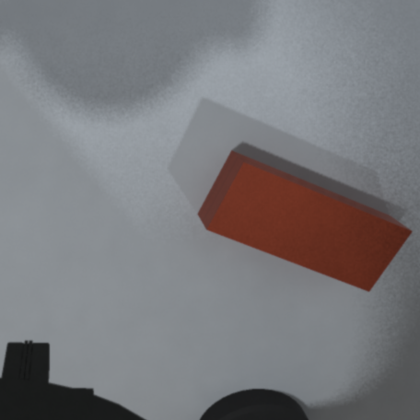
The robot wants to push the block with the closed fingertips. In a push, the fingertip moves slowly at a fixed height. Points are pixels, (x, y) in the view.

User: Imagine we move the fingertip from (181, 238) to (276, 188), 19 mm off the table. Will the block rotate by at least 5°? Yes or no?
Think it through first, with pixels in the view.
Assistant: In the view, it goes mostly right.
The center of mass is at (301, 222). Projected to the push's height, it's at (305, 226).
The push's line passes above the center of mass.
Pushing right, above the center of mass, turns it clockwise.
Answer: Yes
